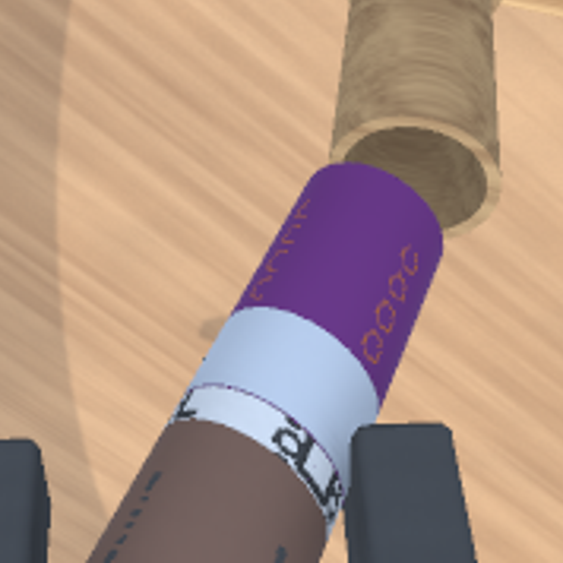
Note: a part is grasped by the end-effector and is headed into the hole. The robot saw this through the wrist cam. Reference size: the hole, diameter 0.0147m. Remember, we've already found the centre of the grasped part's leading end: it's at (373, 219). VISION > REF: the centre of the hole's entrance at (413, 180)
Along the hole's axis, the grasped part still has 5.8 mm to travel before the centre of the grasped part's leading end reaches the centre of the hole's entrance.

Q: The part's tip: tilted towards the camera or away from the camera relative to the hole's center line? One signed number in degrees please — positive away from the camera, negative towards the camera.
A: 2
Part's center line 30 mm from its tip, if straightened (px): (346, 550)
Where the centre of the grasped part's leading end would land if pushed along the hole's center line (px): (376, 173)
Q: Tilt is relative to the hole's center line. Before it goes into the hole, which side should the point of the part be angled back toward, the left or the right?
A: It should be angled back toward the left.
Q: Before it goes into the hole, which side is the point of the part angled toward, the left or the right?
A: It's angled toward the right.
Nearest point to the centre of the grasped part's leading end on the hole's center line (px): (411, 227)
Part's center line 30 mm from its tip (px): (233, 503)
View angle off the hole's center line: 47°
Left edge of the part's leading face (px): (305, 195)
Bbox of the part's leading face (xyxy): [305, 159, 444, 277]
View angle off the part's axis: 49°
